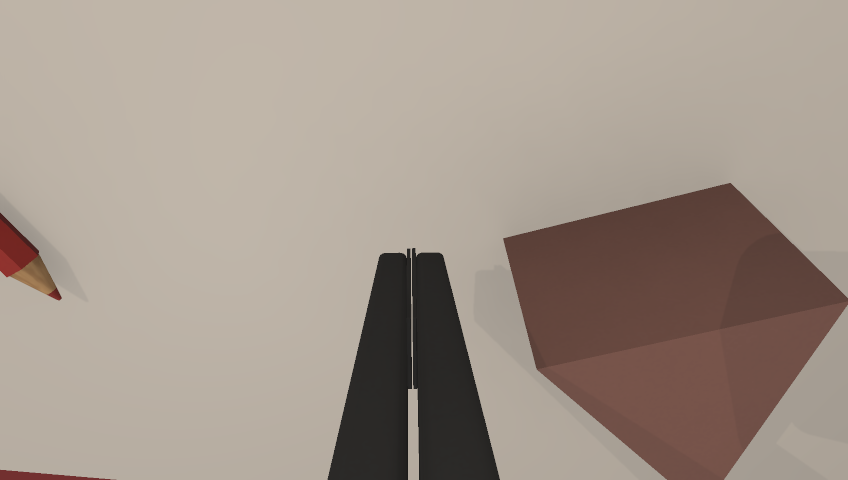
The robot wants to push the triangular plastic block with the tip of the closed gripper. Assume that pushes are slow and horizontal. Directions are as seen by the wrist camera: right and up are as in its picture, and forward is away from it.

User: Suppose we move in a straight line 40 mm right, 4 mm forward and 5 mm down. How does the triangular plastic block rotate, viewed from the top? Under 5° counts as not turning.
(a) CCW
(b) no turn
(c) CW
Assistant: c
